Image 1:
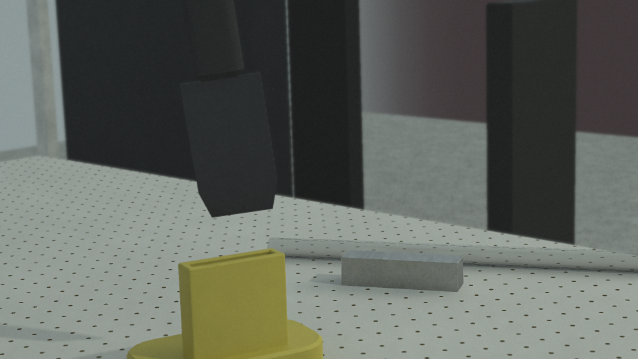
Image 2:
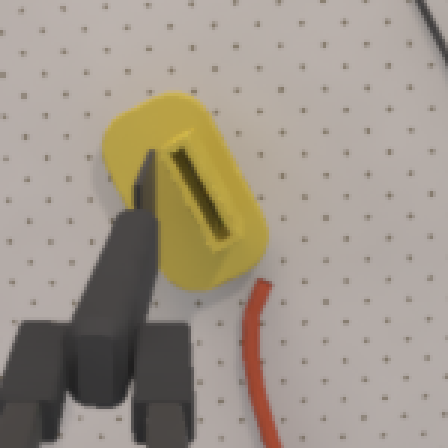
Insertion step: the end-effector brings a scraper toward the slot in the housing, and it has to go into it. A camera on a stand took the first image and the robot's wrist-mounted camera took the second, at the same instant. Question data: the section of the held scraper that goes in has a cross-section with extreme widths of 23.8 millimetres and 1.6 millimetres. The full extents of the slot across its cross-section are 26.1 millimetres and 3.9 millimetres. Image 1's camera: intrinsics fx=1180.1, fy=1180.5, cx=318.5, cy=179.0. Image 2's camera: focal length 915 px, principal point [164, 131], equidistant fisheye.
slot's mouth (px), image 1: [232, 258]
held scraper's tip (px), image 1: [242, 212]
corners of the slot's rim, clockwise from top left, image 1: [188, 263], [269, 250], [274, 252], [193, 266]
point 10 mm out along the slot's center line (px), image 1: [230, 224]
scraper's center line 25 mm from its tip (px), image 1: [228, 131]
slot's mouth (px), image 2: [200, 196]
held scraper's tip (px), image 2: [155, 190]
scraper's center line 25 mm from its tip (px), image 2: [145, 219]
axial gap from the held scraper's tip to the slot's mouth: 11.1 mm
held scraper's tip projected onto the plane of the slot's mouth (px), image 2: [159, 184]
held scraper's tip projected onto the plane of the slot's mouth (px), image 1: [244, 248]

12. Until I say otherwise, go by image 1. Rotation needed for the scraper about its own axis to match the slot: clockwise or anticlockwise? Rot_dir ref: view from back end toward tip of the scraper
anticlockwise

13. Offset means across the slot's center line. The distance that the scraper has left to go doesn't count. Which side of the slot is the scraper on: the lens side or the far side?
the far side

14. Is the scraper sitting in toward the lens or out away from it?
out

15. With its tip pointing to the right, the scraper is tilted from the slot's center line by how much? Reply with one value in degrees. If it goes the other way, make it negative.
+7

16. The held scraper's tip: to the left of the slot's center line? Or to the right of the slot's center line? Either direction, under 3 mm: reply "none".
right

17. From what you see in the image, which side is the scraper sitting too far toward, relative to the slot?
The right

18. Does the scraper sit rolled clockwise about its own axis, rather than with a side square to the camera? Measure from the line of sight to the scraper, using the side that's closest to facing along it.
yes

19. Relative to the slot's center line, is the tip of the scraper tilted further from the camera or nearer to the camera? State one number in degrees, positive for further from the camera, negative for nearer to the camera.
+1
